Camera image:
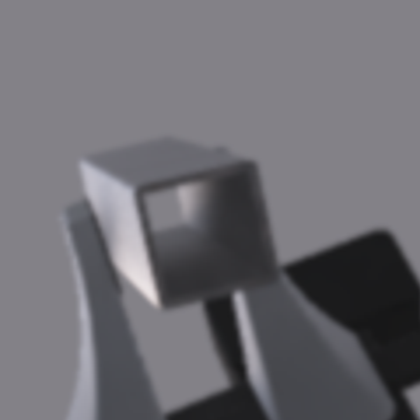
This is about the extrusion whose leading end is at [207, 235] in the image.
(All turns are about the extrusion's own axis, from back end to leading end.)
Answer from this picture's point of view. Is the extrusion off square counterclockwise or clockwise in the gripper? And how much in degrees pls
9° clockwise
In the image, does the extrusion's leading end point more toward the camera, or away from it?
Toward
